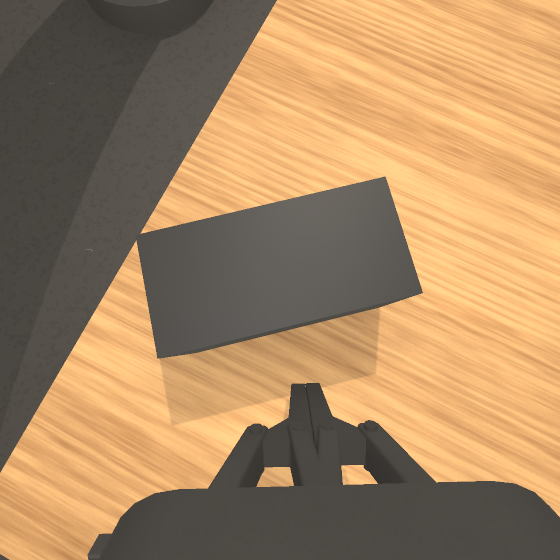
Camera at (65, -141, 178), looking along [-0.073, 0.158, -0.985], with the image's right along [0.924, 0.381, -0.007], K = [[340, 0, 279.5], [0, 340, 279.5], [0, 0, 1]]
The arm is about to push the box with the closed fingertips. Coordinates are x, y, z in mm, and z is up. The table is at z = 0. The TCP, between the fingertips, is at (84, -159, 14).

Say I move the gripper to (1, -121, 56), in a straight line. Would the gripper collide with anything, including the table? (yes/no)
yes

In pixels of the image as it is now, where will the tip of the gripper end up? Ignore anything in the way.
(143, 224)

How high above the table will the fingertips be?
56 mm

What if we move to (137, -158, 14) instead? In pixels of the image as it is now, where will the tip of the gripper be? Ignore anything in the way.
(415, 438)

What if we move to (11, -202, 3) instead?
(131, 415)
